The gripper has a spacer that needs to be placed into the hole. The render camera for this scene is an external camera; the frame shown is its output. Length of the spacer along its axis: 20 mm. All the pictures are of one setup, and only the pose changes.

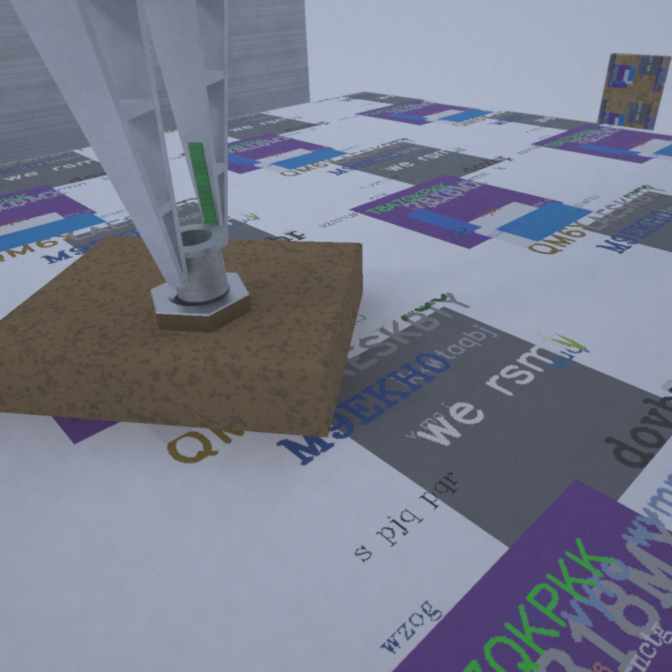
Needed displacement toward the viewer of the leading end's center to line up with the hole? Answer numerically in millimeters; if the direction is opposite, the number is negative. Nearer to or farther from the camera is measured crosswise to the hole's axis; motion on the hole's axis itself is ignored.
-2
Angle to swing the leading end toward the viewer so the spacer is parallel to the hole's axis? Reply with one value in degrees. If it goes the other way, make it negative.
0
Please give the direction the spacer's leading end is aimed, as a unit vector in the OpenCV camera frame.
[0.07, 0.84, 0.54]

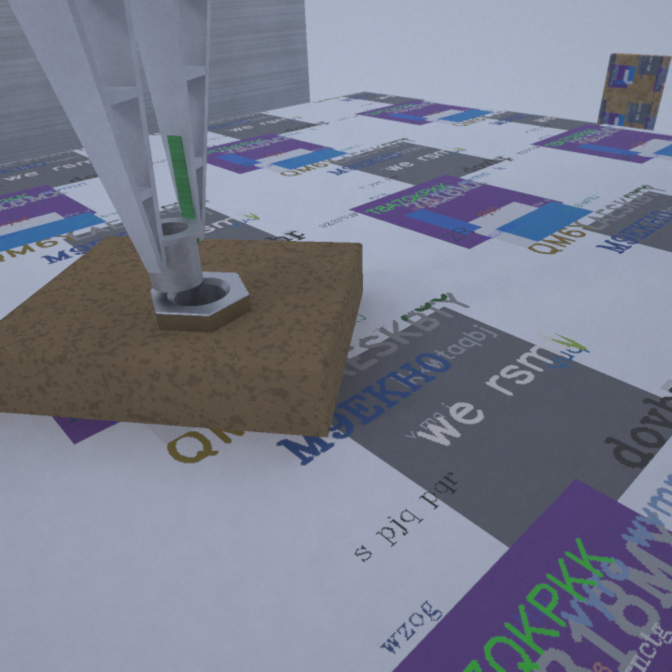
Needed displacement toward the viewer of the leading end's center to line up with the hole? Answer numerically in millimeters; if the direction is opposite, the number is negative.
4
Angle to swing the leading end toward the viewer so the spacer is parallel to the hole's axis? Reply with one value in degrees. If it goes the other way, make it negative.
-2
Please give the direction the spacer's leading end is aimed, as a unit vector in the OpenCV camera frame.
[0.05, 0.87, 0.49]

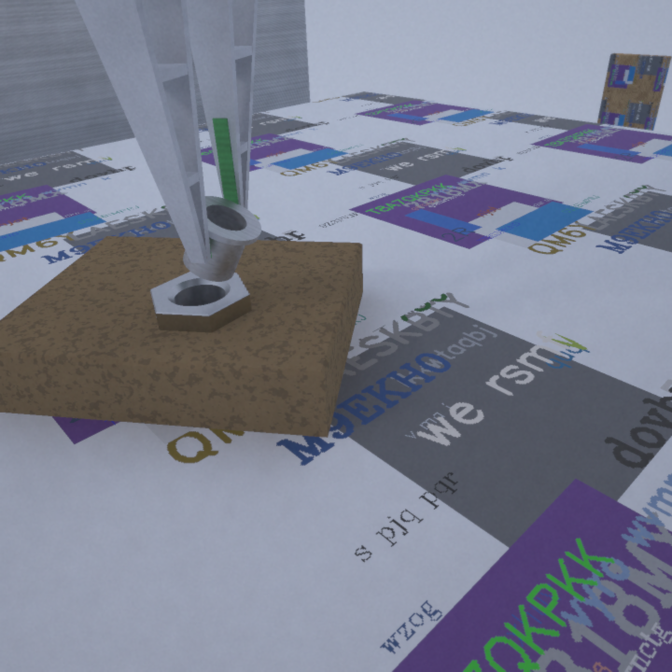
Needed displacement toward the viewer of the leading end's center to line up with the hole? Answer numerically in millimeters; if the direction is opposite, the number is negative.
-2
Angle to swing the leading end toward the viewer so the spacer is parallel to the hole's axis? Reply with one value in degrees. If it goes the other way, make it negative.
14
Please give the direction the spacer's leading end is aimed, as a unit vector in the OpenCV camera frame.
[-0.41, 0.71, 0.58]

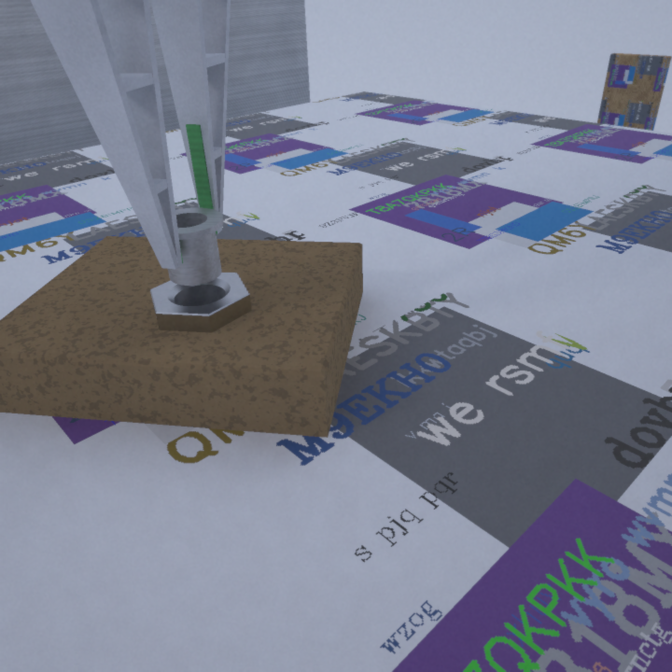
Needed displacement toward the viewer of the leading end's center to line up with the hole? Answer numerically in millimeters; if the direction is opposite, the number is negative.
0
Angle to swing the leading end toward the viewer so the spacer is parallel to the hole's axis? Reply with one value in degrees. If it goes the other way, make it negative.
0
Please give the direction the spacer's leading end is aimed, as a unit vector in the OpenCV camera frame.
[0.04, 0.85, 0.53]
